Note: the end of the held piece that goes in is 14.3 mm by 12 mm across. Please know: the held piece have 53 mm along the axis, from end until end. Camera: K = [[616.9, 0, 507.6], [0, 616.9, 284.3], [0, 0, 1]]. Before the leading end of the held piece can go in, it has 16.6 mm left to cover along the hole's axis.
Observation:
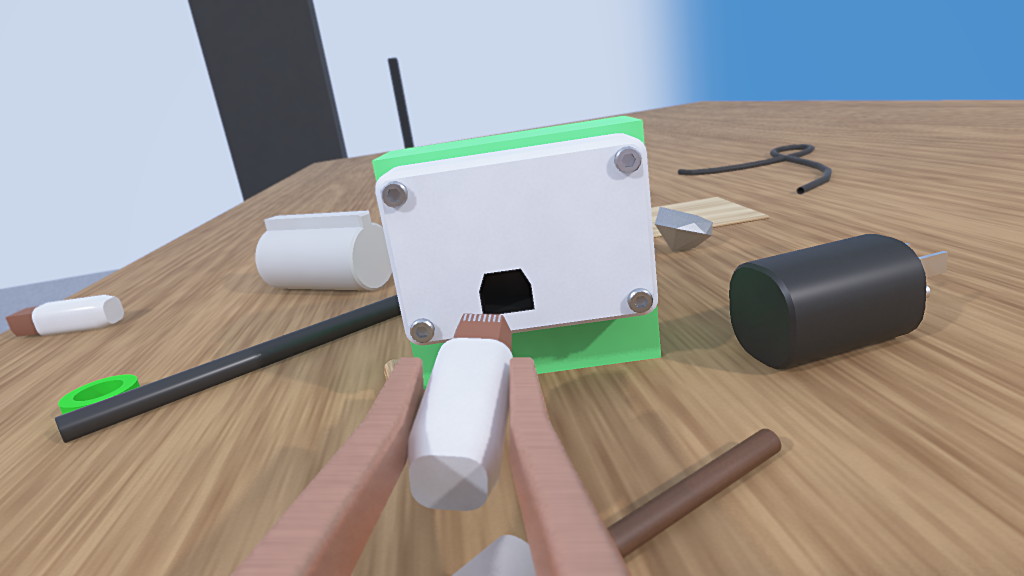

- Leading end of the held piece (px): (483, 334)
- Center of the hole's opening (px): (505, 292)
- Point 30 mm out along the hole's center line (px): (505, 332)
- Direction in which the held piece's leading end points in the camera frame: [0.08, -0.43, 0.90]
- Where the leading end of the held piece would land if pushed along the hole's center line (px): (486, 311)
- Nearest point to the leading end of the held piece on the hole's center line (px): (505, 312)
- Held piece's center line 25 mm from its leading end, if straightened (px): (479, 378)

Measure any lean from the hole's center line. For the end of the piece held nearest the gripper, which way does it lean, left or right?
left

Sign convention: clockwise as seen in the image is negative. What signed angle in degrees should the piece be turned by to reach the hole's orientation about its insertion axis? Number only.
8

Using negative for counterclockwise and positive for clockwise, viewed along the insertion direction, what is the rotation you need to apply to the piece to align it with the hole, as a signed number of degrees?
-8°

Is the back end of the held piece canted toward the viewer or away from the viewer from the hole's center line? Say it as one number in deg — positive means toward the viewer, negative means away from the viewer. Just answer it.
-8

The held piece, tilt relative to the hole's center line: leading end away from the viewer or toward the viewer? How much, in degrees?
Toward, 8°

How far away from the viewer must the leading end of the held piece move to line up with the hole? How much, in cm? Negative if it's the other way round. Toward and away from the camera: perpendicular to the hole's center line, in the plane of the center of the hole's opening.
-0.6

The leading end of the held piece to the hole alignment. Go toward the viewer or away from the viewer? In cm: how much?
Toward, 0.6 cm
